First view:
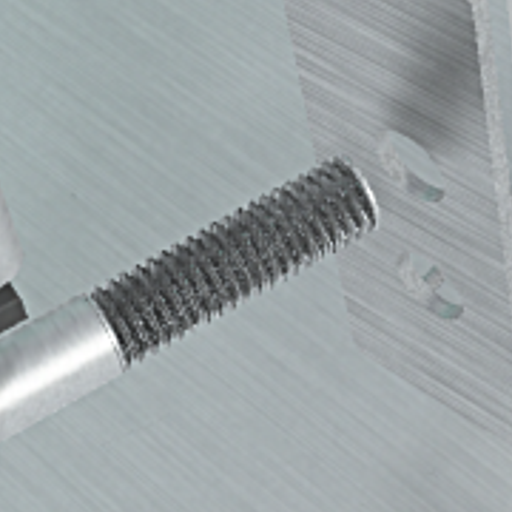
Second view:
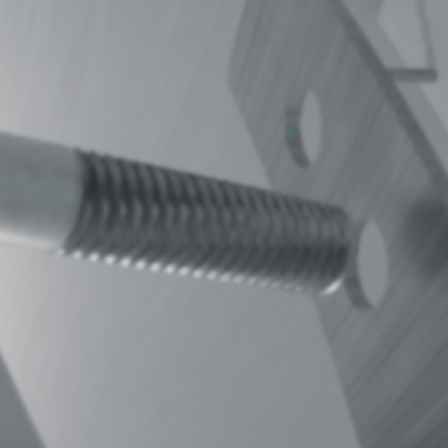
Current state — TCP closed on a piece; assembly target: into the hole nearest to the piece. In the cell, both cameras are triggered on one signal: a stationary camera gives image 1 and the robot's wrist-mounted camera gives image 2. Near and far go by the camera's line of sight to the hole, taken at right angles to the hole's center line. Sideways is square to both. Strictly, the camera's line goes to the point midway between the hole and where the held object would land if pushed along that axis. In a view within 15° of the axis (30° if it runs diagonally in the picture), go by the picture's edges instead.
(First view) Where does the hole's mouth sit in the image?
(410,166)
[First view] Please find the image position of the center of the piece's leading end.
(359,190)
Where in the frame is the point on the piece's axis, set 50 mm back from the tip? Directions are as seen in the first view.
(164,298)
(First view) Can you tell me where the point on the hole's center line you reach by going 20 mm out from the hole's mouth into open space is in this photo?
(352,222)
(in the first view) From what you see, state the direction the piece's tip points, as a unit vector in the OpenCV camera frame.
[0.81, -0.42, 0.41]
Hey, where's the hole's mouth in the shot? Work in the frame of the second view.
(363,264)
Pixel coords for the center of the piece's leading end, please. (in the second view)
(327,250)
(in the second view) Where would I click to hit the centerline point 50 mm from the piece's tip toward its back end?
(128,212)
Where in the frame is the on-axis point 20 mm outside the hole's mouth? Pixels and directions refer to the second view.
(285,270)
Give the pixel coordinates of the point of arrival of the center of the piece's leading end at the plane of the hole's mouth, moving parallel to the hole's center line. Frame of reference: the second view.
(371,247)
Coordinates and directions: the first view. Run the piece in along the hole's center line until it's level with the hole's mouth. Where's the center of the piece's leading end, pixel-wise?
(392,158)
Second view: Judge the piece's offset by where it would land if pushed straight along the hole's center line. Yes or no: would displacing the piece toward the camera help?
No
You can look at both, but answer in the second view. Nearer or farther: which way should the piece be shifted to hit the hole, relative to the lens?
Farther
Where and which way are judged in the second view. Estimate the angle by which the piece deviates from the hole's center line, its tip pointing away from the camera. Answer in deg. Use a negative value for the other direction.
15
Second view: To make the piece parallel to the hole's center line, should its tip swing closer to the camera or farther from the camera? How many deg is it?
Closer, 15°
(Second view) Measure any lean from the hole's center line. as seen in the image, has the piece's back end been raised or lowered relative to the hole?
it's been raised.
